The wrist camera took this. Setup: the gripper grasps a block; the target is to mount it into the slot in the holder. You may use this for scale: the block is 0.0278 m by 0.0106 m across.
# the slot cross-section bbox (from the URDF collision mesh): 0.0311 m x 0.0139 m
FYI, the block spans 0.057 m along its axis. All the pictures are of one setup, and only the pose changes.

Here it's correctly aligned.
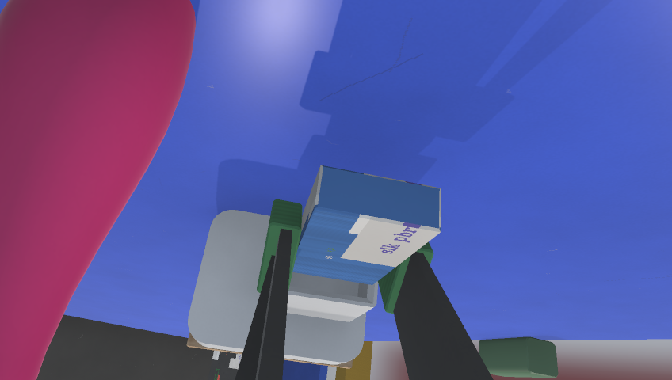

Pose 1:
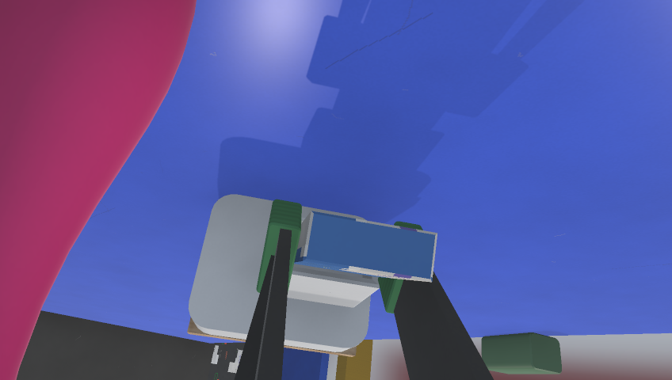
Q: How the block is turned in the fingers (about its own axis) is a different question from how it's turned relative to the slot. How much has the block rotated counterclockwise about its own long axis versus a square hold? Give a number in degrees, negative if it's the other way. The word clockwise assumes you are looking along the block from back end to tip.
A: 0

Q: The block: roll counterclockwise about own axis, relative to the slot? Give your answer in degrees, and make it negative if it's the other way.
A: 0

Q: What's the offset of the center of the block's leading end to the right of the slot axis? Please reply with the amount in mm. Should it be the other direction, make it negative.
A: 0

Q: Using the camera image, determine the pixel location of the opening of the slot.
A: [331, 250]

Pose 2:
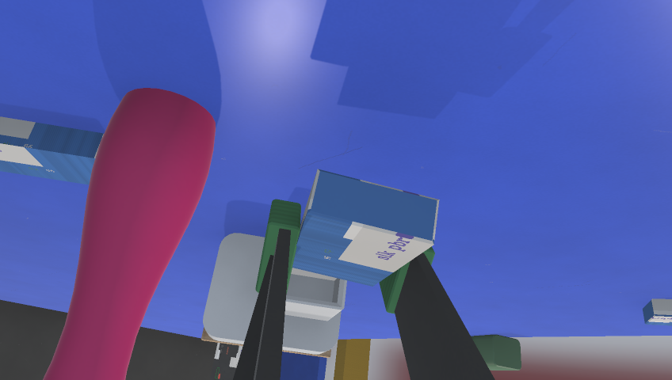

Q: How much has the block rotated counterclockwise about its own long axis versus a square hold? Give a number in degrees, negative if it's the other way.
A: -4

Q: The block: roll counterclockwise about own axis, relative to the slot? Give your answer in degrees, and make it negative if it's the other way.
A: -4

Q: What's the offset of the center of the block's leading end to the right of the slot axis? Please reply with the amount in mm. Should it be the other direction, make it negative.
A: 0

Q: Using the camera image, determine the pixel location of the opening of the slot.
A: [307, 282]

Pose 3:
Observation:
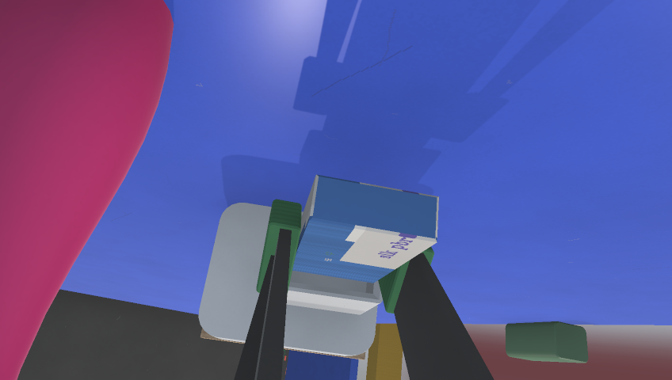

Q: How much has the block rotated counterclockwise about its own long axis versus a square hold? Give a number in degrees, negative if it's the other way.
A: 0

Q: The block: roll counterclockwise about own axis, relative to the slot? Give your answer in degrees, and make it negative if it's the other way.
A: 0

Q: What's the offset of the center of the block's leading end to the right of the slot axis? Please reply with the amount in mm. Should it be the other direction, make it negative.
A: 0

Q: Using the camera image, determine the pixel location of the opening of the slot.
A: [331, 266]

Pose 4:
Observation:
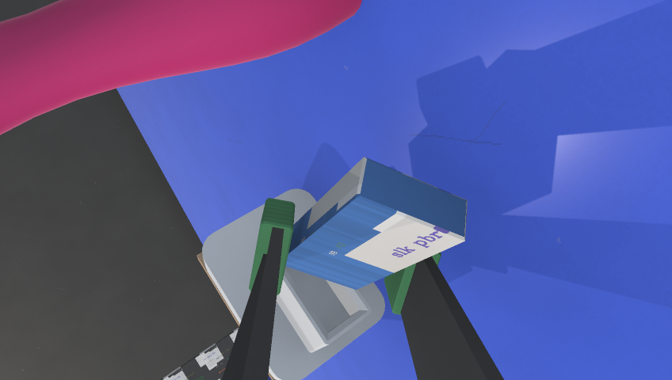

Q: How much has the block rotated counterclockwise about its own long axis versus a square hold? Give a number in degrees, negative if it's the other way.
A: -5

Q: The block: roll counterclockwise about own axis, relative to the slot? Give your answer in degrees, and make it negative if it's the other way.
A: 42

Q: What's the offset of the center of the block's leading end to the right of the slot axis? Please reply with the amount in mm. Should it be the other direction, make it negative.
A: -2

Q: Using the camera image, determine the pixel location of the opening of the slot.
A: [319, 282]

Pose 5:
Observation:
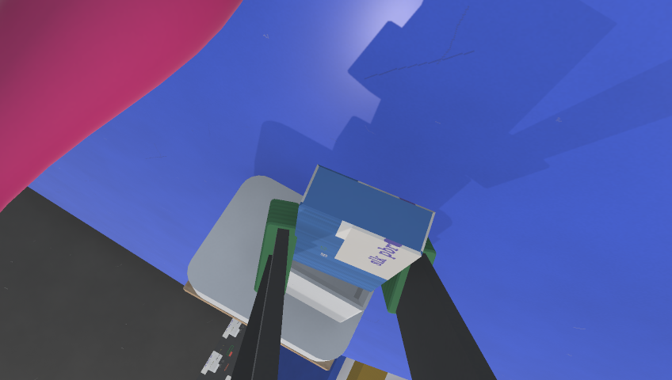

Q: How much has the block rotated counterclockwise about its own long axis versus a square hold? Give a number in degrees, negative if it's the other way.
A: -14

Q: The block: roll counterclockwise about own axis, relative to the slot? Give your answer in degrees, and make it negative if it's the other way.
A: 6

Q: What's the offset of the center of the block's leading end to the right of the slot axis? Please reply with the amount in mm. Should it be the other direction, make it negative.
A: 2

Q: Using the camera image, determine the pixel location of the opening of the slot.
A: [328, 258]

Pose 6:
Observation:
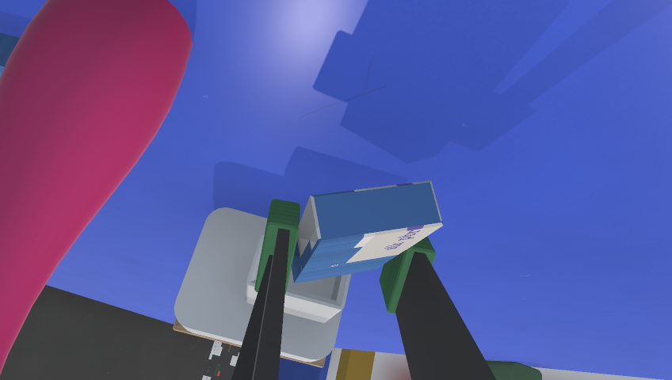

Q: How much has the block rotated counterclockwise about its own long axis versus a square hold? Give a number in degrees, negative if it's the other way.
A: 18

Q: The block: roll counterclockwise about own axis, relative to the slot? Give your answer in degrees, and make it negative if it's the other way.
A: 24

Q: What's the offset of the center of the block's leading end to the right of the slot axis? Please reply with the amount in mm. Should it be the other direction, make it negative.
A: 7

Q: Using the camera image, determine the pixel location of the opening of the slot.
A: [301, 271]

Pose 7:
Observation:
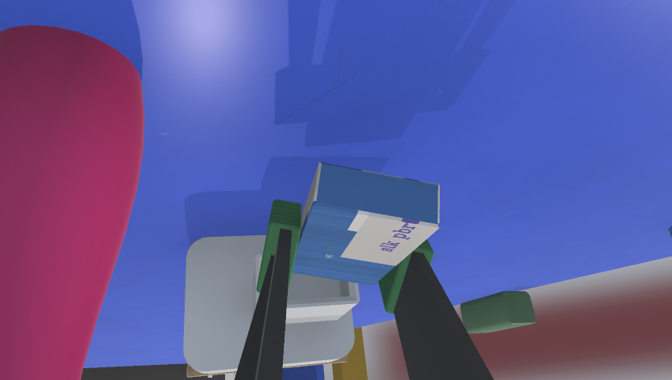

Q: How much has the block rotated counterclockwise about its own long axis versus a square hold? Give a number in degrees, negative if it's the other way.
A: 0

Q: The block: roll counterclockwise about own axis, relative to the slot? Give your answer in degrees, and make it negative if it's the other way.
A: -12

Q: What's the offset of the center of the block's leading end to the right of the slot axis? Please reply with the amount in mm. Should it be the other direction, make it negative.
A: 5

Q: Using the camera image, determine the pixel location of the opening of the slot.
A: [307, 278]
